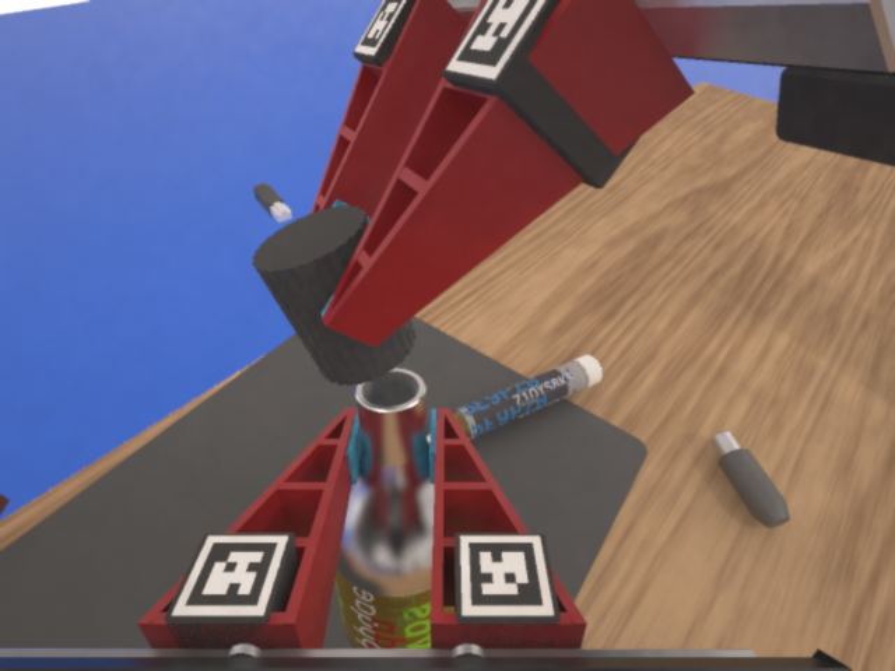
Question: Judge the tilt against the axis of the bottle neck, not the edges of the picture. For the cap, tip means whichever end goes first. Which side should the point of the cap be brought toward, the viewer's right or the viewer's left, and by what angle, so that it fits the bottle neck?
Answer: The viewer's left, 18°
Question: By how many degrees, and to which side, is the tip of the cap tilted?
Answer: 18° to the right
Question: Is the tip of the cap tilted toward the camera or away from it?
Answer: away
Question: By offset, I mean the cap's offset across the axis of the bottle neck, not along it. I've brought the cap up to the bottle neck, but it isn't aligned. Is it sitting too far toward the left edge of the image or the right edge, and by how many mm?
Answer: The left edge, 4.5 mm
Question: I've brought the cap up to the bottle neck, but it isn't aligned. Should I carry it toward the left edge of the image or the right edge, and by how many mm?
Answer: The right edge, 4.5 mm
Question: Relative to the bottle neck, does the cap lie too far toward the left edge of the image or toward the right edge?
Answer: It lies too far toward the left edge.
